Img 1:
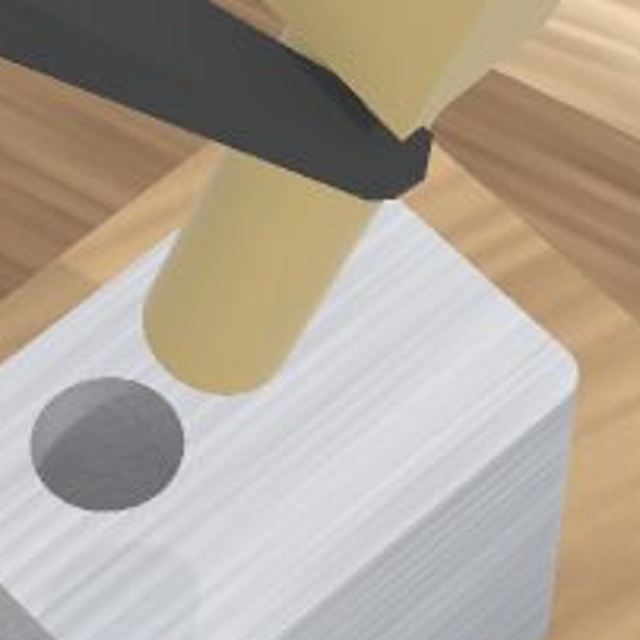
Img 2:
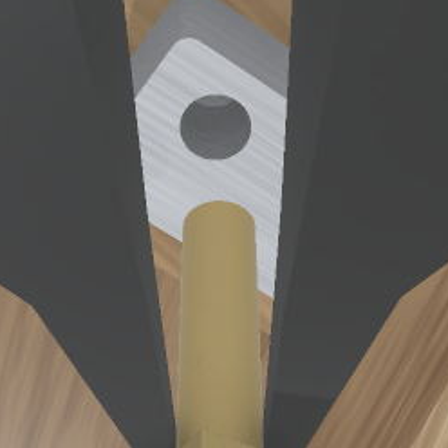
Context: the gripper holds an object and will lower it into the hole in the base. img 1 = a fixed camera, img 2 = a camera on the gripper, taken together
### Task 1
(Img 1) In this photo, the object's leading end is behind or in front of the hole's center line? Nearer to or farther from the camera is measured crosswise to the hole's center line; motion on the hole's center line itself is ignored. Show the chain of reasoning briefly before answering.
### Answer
Img 1: tip at (217, 325), hole at (107, 444)
Img 2: tip at (219, 227), hole at (215, 127)
Let g be the gap along the axis, d the offset away from img 1's camera, and s the offset to the right in img 1
s ≈ 9.4 mm
In img 1 it looks 8.3 mm out along the axis: 0.49 g + 0.87 d - 0.03 s = 8.3
In img 2 it looks 0.0 mm across the axis (right is positive): 0.97 d + 0.25 s = 0.0
Solving: g = 21.8 mm, d = -2.4 mm
Answer: in front

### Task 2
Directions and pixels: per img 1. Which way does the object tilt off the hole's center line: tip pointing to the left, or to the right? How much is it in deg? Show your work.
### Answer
Tip at (217, 325)
30 mm back along its center line: (322, 139)
If it were straight, that would be at (207, 105)
The difference has a component of 112.8 px to the right
At about 14.17 px/mm, that's 112.8 / 14.17 = 8.0 mm
Its tail end leans asin(8.0 / 30) = 15° that way, so its tip points to the left
Answer: left, 15 degrees

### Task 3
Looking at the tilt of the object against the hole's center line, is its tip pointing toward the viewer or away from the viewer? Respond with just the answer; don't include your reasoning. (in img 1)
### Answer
away
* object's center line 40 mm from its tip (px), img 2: (219, 422)
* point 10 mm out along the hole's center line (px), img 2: (216, 147)
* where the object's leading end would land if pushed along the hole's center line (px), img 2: (217, 176)
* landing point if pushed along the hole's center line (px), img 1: (223, 462)
